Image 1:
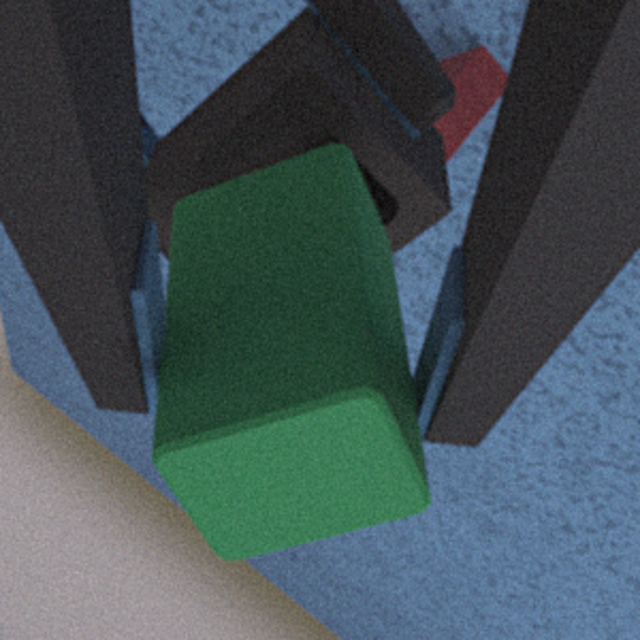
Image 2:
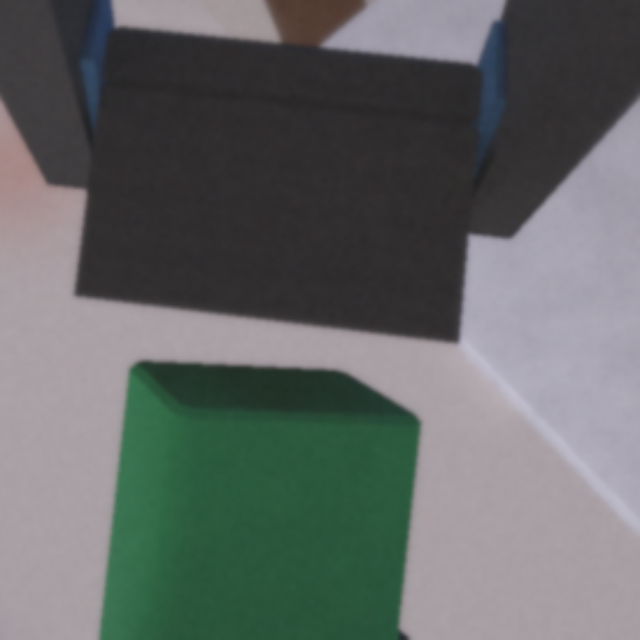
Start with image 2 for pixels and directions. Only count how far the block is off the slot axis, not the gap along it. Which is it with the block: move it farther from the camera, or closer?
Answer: Move it farther from the camera, 1.6 mm.
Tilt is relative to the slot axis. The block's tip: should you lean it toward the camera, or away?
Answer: away
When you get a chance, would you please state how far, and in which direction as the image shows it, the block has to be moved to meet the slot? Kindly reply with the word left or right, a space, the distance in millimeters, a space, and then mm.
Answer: left 1.3 mm
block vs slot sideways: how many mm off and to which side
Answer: 1.3 mm, right
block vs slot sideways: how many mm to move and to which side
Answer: 1.3 mm, left
